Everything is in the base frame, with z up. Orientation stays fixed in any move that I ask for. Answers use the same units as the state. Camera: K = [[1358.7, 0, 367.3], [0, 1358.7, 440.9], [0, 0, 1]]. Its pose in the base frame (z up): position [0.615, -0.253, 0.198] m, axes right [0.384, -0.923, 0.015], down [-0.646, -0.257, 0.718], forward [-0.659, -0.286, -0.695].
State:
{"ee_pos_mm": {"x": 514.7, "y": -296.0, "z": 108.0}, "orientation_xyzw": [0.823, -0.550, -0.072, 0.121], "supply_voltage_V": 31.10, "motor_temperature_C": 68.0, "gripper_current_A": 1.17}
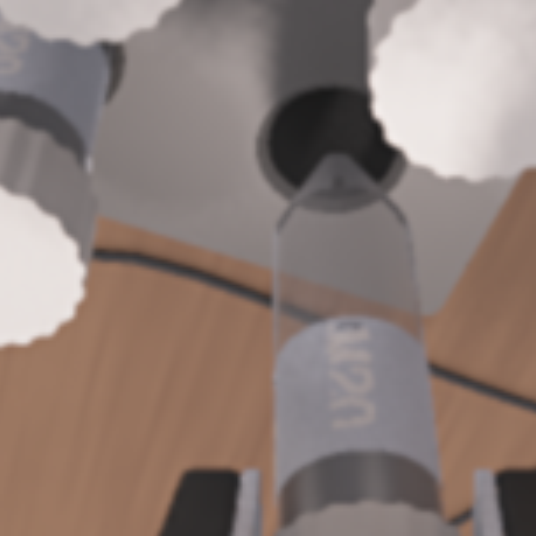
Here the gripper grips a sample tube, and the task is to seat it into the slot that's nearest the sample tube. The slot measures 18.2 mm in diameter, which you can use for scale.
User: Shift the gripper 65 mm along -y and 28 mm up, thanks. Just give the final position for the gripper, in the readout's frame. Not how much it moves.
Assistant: {"x": 514.7, "y": -361.0, "z": 136.0}

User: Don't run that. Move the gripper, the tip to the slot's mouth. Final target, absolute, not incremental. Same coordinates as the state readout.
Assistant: {"x": 514.1, "y": -295.6, "z": 103.6}
